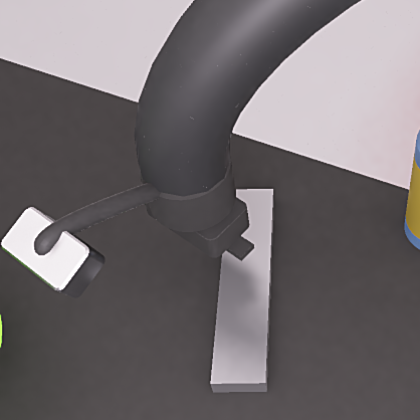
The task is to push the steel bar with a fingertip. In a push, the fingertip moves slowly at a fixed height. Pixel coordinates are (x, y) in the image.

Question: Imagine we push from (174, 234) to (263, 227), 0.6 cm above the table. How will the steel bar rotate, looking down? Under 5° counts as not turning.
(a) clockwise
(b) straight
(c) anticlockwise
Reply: a
